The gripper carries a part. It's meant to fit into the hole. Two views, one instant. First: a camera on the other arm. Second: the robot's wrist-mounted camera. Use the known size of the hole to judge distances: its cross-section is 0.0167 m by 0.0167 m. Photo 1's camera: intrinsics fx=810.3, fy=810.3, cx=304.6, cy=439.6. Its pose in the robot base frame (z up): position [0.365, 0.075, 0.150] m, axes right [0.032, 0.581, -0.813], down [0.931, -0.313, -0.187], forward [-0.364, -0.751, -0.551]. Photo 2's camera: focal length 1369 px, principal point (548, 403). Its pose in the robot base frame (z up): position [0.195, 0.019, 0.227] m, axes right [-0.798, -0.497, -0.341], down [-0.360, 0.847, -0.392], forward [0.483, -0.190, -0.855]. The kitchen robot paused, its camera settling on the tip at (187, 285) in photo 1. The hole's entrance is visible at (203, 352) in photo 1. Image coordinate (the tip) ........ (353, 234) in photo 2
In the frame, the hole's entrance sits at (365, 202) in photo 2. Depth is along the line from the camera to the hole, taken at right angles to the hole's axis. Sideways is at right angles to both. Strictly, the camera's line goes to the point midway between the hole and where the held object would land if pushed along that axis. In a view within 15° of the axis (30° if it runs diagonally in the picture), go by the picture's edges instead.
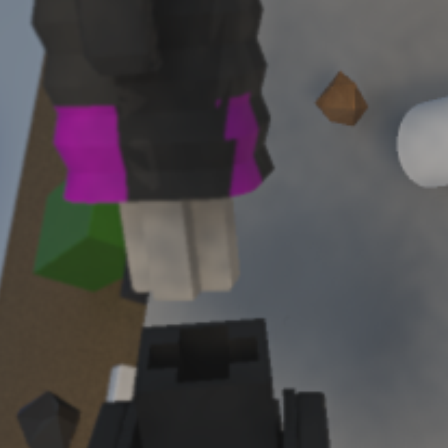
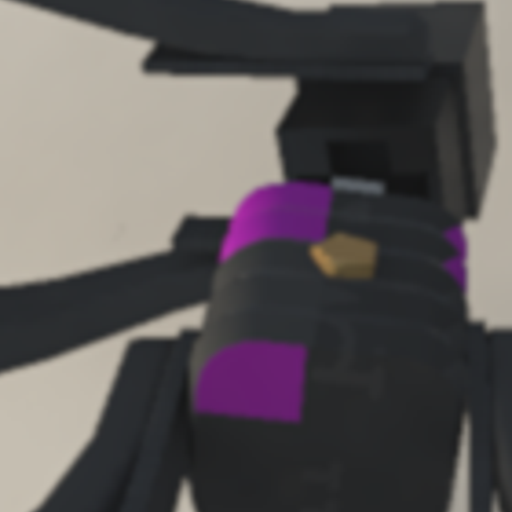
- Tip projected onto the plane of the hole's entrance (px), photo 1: (195, 350)
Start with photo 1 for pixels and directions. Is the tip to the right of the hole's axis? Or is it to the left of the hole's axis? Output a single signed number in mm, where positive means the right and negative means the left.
-1
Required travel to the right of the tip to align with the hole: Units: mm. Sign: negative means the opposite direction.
1
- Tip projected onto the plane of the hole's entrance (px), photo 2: (369, 193)
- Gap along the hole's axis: 11 mm
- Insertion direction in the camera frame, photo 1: [0.03, 0.81, 0.58]
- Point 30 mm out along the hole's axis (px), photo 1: (179, 153)
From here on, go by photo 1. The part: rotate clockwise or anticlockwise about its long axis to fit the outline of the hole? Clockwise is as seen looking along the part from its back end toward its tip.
Anticlockwise
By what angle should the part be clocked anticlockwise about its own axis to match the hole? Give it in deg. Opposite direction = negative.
12.9
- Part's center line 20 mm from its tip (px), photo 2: (342, 320)
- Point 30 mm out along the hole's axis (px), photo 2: (314, 327)
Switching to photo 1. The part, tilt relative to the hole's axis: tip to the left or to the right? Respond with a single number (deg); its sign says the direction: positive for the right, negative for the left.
0.0
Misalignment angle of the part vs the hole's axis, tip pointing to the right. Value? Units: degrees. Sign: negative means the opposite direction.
0.0
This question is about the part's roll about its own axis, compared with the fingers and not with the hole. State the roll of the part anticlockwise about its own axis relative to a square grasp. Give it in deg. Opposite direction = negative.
-9.5
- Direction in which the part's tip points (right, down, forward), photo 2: [-0.06, -0.56, 0.83]
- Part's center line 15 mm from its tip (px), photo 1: (174, 179)
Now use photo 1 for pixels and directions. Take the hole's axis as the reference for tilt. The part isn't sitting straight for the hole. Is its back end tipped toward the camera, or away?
Away
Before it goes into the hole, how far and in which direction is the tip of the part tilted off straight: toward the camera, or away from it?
7.6° toward the camera
